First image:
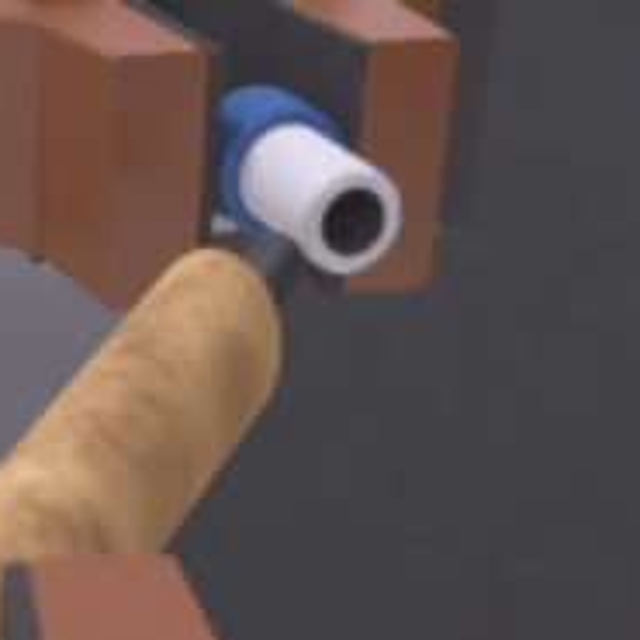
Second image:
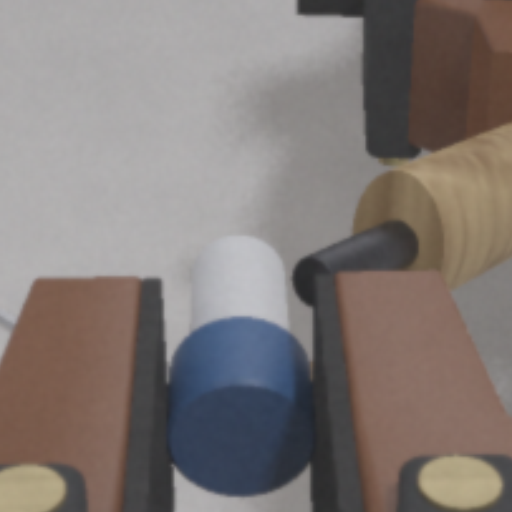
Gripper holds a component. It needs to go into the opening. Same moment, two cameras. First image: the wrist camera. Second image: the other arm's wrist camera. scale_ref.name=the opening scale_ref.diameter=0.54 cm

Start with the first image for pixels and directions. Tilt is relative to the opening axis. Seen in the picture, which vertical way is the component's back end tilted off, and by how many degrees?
Down, 10.2°
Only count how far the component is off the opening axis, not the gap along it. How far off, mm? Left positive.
6.6 mm
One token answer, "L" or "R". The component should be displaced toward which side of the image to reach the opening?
R
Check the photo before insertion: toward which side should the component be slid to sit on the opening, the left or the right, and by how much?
The right, 6.6 mm
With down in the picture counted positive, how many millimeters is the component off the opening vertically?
2.2 mm
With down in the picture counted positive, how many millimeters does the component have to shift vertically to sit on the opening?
-2.2 mm
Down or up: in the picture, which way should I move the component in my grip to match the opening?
up
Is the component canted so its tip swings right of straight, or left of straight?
Right
